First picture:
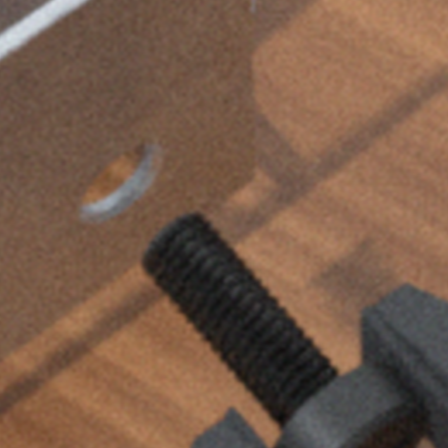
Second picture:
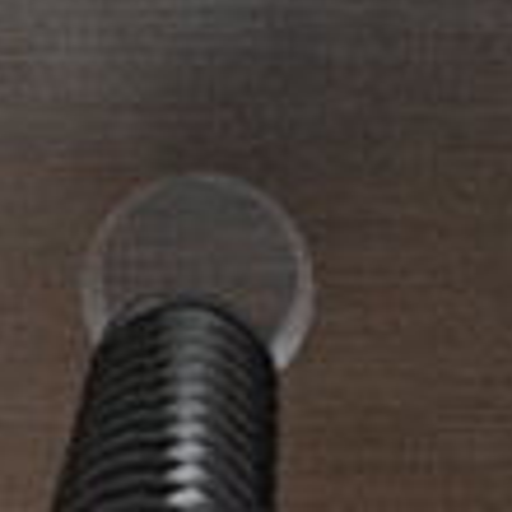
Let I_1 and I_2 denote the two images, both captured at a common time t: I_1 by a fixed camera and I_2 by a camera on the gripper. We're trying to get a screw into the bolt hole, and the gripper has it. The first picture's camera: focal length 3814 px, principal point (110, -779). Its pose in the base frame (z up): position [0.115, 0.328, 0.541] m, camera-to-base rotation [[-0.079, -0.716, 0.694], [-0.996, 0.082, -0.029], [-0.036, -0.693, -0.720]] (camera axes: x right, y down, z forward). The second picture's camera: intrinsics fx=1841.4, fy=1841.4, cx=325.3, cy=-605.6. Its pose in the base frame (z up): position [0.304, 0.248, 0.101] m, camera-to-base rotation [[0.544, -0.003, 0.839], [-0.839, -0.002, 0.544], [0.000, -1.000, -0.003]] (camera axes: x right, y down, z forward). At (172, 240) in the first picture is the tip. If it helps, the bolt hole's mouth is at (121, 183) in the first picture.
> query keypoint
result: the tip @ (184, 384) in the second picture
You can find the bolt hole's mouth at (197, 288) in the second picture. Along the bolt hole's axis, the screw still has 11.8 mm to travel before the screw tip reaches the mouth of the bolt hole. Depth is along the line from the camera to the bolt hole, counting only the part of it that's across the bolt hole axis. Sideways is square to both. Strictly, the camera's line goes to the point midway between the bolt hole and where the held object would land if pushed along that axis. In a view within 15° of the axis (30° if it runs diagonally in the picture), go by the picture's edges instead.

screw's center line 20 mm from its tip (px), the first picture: (258, 341)
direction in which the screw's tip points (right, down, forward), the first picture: [-0.60, -0.56, 0.57]
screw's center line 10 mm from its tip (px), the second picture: (168, 484)
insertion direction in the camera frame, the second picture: [0.00, 0.00, 1.00]
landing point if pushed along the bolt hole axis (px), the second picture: (197, 287)
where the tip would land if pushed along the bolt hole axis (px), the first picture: (122, 183)
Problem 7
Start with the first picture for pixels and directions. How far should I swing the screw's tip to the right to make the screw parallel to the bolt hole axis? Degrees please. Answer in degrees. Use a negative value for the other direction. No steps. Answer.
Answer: -0.3
